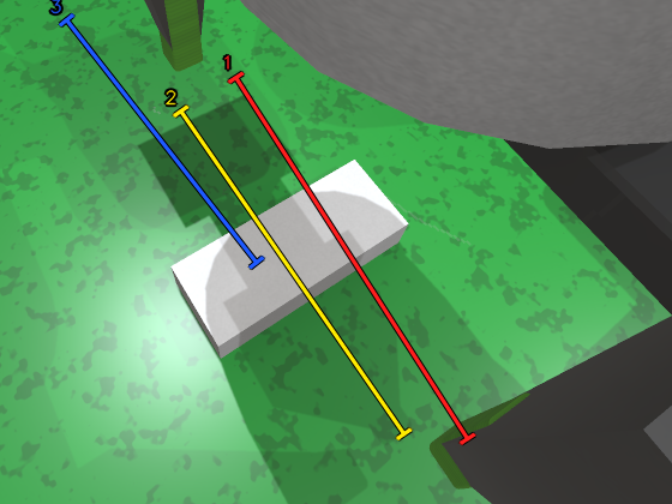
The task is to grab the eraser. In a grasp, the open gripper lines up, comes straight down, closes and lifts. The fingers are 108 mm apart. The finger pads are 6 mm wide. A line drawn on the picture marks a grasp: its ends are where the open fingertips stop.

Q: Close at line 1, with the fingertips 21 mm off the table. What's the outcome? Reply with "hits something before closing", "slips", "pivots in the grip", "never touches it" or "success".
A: never touches it
